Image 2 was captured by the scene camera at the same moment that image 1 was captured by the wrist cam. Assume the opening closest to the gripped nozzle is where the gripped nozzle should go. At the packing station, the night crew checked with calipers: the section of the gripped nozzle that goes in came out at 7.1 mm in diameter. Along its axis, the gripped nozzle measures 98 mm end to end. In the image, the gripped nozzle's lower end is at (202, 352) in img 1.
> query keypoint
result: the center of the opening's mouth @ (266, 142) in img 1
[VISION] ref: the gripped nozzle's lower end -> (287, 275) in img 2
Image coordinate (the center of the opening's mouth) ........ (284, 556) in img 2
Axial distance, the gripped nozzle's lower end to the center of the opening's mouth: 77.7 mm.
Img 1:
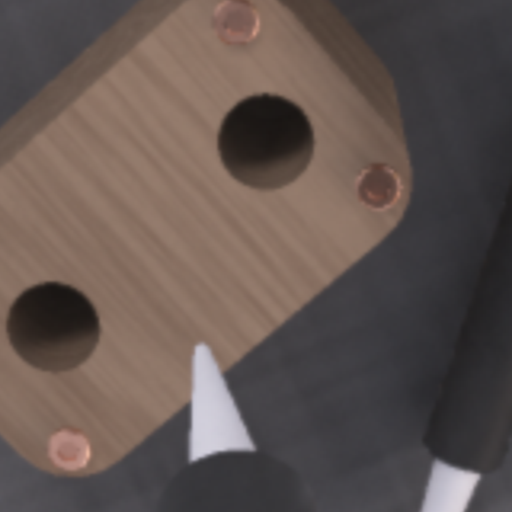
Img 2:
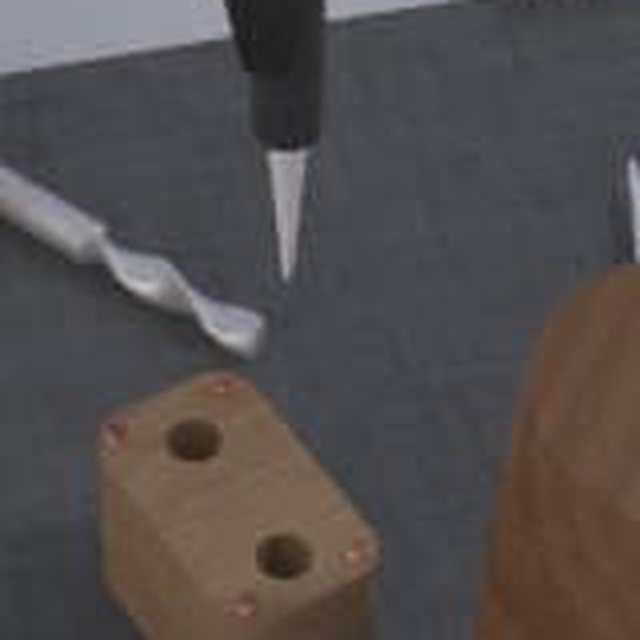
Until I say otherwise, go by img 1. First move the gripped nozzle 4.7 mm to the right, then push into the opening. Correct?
Not yet. Swing the gripped nozzle's tail end 6° to the left, pivoting on its tip. Then make that move, and guide it straight in.
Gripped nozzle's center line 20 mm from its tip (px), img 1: (216, 427)
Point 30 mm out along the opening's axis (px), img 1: (262, 204)
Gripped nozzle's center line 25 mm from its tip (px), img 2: (287, 187)
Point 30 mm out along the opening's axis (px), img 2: (286, 462)
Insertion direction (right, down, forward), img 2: [-0.03, 0.61, 0.79]
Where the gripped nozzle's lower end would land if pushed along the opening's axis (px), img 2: (280, 536)
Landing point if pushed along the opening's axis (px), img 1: (226, 154)
